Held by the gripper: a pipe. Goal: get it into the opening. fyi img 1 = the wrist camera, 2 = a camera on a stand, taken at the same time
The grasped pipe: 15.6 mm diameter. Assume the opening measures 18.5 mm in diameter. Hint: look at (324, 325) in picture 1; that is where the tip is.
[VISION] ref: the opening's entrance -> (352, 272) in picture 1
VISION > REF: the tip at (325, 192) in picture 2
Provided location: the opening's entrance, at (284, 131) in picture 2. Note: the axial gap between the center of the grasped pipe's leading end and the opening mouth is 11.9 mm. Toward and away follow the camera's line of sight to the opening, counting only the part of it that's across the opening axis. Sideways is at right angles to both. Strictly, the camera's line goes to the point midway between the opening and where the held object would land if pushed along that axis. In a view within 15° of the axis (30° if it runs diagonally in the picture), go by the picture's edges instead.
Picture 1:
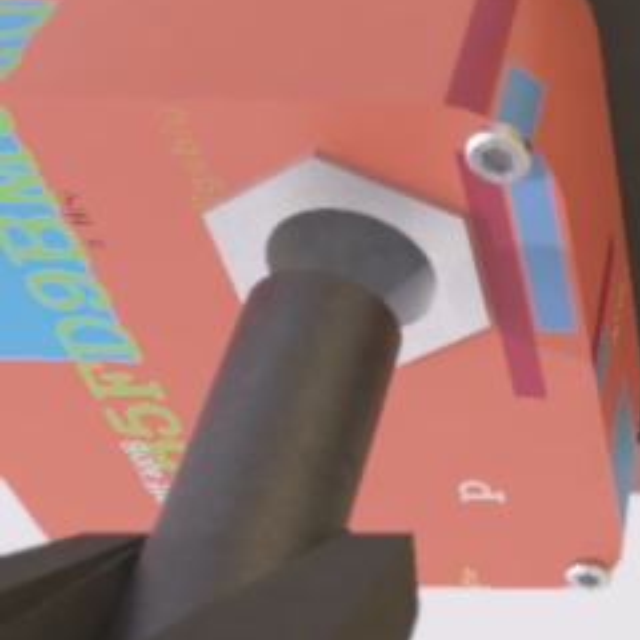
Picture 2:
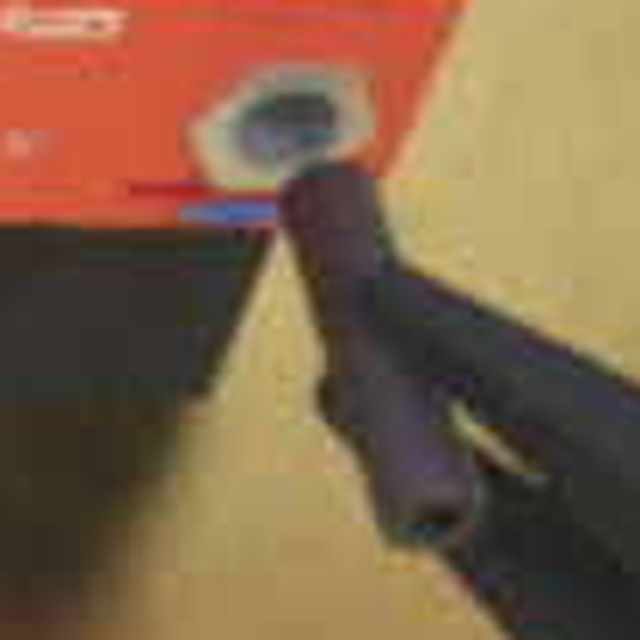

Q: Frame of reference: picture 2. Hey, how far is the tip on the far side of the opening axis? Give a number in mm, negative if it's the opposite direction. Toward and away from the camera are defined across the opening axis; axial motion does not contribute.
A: 2.6
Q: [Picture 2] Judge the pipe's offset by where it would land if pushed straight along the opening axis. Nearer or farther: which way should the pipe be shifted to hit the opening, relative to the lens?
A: Nearer
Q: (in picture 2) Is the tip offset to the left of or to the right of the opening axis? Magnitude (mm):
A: 3.0 mm right
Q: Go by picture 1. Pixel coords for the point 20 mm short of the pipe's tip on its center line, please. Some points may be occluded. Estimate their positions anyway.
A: (271, 479)
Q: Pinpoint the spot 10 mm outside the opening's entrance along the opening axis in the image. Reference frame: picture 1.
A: (330, 338)
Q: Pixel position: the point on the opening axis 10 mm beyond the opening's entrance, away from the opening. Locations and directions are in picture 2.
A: (299, 178)
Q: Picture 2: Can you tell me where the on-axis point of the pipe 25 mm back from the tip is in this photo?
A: (366, 316)
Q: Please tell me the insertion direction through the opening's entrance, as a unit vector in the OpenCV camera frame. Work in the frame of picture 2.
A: [-0.10, -0.73, 0.68]
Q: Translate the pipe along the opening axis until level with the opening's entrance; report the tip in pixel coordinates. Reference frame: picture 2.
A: (306, 135)
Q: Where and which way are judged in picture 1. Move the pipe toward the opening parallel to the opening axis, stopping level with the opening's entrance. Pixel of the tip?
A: (351, 246)
